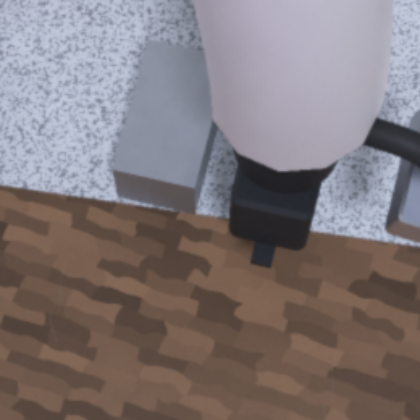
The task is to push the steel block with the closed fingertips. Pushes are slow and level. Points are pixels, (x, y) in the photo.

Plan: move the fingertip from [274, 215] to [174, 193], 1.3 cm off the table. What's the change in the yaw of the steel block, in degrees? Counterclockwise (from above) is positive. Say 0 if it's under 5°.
-24
